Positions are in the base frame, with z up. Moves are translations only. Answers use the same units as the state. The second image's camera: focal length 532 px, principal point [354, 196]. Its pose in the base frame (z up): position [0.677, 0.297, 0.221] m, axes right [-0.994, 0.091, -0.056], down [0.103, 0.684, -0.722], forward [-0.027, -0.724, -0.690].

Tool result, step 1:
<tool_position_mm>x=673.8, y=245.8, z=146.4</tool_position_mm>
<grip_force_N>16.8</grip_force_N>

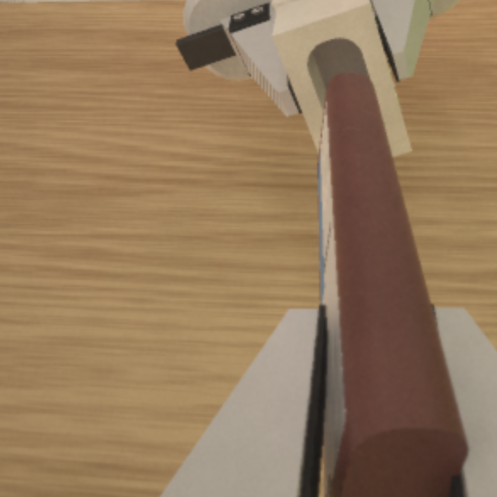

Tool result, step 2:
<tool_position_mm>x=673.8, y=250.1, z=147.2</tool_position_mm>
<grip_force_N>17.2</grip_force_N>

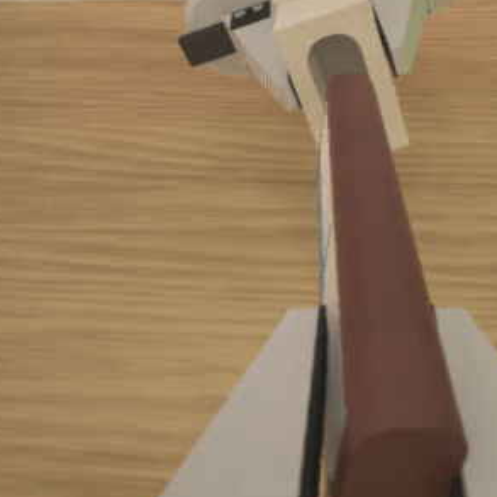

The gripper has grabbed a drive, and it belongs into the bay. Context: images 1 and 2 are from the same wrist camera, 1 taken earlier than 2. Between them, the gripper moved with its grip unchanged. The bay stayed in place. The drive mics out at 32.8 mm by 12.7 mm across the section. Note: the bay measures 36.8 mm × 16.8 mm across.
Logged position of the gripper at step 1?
x=673.8, y=245.8, z=146.4
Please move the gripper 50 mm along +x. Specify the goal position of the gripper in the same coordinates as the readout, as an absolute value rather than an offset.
x=723.8, y=250.1, z=147.2
